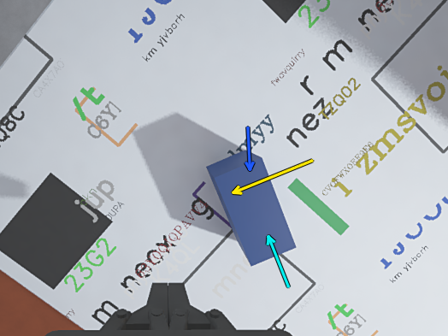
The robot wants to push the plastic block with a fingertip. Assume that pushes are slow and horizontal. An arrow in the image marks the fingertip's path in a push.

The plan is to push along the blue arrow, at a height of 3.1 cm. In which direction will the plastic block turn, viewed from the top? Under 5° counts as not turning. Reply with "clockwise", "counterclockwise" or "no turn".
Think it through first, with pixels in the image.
The push goes from (247, 127) to (249, 169).
In the image, it goes mostly down.
The center of mass is at (248, 204). Projected to the push's height, it's at (252, 209).
The push's line passes through the center of mass.
Pushing down, through the center of mass, slides it with almost no turn.
Answer: no turn
